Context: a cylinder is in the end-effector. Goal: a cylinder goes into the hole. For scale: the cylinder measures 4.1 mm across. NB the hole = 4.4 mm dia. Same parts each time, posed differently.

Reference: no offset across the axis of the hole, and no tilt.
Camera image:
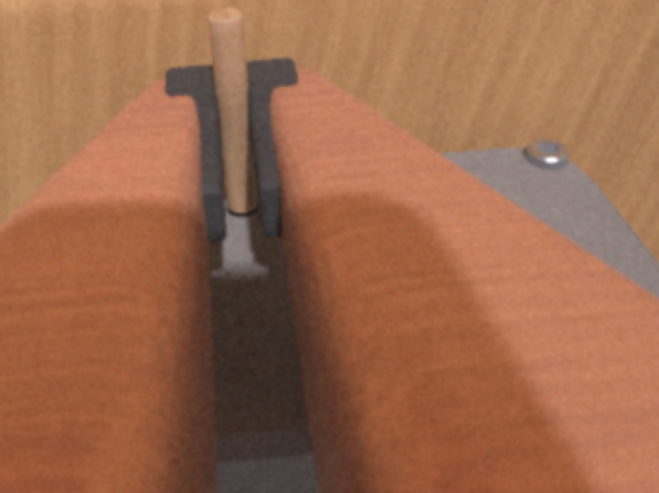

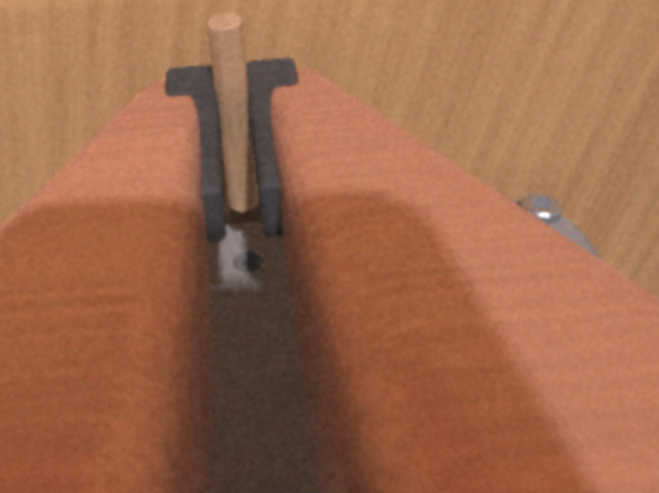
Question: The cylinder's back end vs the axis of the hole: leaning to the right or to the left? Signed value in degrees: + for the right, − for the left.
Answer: -1

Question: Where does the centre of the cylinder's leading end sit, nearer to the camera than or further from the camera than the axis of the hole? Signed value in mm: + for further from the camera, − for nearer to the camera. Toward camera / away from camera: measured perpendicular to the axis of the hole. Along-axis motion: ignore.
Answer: 2.0

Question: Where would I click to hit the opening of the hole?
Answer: [247, 260]

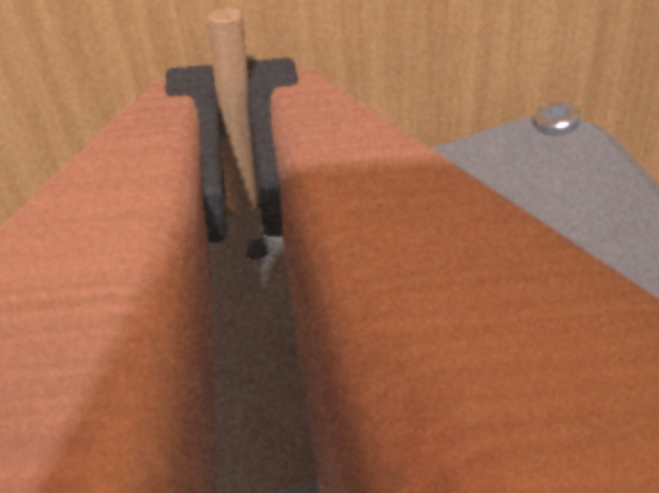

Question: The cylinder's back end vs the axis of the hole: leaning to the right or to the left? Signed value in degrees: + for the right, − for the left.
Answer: 17

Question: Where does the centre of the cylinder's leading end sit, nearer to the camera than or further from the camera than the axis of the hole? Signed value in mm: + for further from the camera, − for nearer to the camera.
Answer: 1.8

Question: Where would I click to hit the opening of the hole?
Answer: [259, 247]

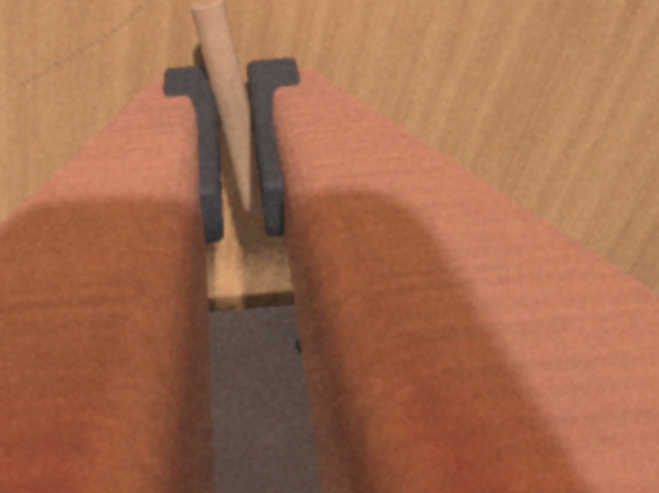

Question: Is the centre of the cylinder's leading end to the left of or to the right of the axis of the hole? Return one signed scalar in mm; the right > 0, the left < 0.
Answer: -6.3

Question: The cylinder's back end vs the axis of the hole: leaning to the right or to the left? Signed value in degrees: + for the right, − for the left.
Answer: -9

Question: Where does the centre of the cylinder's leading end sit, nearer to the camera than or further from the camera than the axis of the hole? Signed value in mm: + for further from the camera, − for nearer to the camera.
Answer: -0.2

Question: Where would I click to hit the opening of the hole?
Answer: [308, 344]

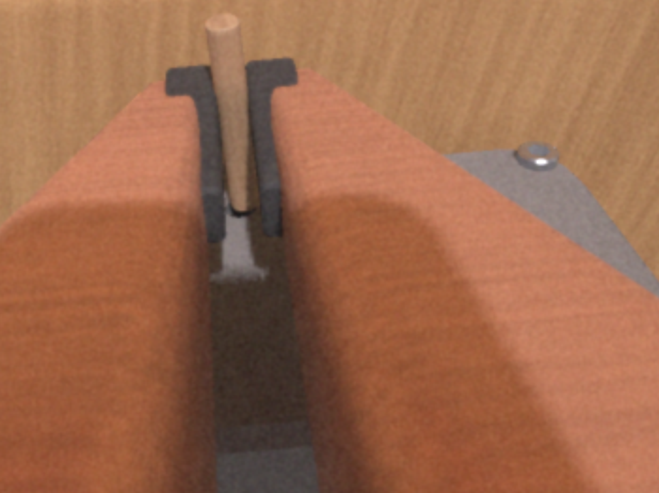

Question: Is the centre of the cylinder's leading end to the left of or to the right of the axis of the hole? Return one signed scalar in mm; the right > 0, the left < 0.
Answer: 0.8

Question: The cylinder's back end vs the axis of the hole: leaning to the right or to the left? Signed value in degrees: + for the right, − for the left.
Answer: -2

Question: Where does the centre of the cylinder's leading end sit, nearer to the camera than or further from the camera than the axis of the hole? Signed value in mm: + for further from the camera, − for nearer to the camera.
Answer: -1.0

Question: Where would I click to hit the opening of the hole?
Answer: [240, 207]

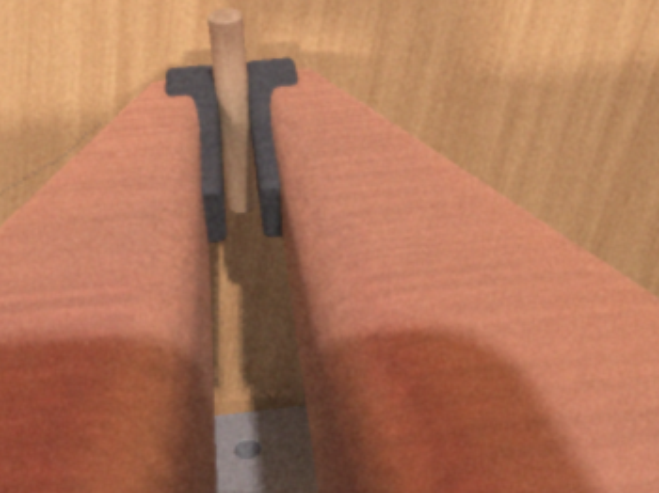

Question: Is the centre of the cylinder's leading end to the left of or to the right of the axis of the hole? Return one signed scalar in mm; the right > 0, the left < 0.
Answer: 3.1

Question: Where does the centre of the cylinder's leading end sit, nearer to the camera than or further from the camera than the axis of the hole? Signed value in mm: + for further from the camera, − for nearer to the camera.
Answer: -1.6

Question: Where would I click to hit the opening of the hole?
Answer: [247, 448]

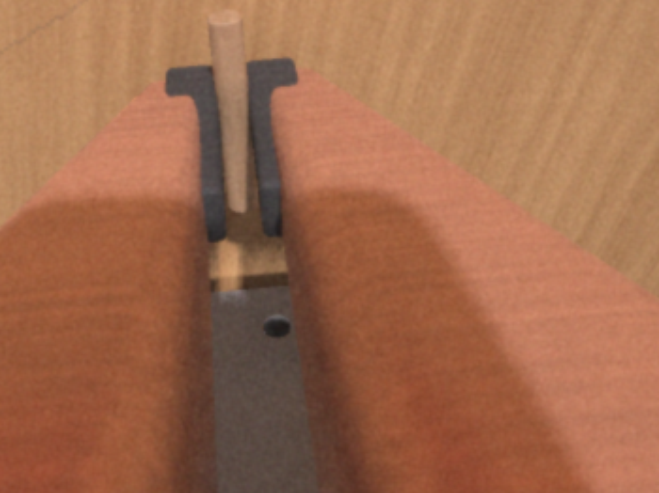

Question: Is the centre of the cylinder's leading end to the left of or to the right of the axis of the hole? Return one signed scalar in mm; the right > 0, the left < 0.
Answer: -3.6

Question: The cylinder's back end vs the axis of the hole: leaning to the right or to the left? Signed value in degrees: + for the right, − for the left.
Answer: 0

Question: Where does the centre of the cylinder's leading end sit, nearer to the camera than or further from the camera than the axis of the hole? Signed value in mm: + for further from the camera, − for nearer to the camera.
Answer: 1.6

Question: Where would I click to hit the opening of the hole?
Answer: [276, 326]

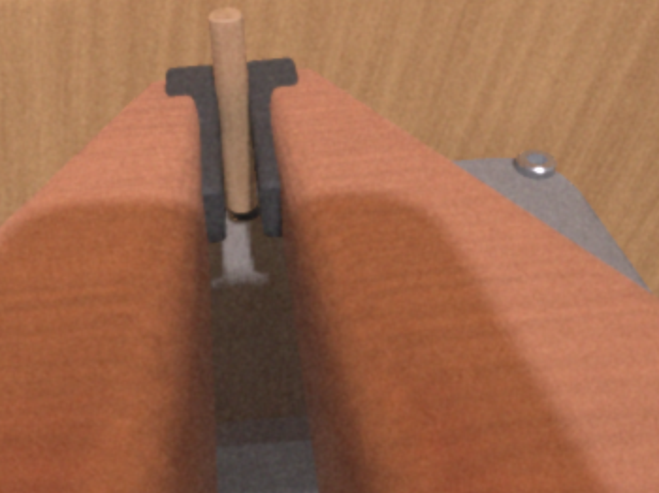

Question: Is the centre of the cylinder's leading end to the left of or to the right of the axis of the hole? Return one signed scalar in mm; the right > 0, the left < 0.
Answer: -0.4

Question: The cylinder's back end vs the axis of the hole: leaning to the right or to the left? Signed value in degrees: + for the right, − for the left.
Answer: 0

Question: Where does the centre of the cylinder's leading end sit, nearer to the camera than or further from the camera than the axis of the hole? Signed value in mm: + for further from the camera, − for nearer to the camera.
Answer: -4.8

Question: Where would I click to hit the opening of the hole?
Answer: [245, 211]
